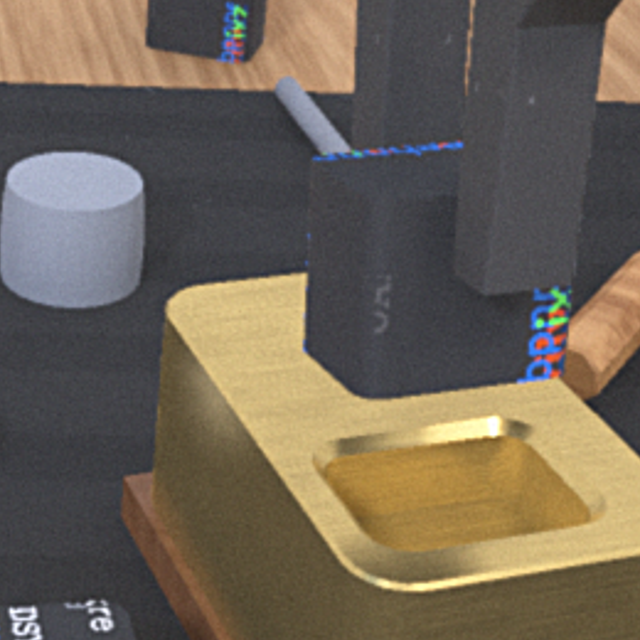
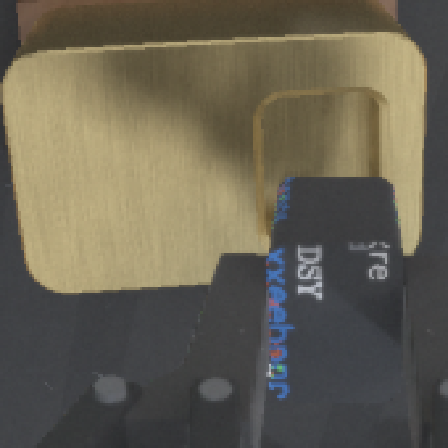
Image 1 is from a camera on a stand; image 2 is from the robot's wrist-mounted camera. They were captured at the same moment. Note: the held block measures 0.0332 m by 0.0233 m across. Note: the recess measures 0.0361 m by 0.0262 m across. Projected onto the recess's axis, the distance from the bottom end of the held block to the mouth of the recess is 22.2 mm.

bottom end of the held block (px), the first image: (431, 359)
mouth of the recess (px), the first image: (457, 480)
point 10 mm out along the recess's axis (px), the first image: (466, 425)
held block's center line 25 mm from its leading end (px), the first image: (443, 195)
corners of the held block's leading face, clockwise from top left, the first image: (294, 343), (494, 319), (574, 375), (361, 403)
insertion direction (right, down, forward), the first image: [-0.04, 0.86, 0.50]
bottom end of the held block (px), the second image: (335, 251)
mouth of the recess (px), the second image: (323, 175)
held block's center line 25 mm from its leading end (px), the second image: (335, 315)
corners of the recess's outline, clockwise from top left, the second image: (261, 100), (383, 94), (381, 243), (267, 252)
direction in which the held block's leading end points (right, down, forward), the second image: [-0.03, -0.40, 0.92]
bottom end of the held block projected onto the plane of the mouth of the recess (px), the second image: (320, 205)
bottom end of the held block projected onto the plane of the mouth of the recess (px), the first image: (411, 484)
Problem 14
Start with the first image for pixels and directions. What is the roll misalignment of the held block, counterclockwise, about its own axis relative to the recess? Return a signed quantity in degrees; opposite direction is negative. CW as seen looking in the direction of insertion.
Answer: -0.6
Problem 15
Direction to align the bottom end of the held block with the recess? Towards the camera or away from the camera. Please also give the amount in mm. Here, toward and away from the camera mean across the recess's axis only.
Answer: away, 3.3 mm
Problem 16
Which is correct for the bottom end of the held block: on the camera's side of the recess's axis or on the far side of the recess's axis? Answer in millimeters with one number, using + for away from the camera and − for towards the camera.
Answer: -3.3
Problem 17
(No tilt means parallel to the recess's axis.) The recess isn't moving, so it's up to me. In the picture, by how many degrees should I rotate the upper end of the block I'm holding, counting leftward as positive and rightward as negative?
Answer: -4.5°
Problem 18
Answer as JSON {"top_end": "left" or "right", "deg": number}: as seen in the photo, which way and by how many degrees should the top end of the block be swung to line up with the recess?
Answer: {"top_end": "right", "deg": 4.5}
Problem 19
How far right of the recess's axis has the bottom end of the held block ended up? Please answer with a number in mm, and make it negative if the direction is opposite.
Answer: -6.6
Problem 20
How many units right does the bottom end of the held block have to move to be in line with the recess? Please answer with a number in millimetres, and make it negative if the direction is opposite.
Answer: 6.6
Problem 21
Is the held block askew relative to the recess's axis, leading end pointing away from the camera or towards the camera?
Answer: towards
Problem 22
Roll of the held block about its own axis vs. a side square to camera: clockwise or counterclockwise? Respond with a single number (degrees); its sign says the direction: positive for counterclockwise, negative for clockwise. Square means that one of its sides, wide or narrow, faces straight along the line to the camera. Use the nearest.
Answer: 28.4
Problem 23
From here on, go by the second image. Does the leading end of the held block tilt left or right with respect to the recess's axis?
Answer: right
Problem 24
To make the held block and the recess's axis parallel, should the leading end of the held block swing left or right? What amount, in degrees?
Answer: left, 8.4 deg
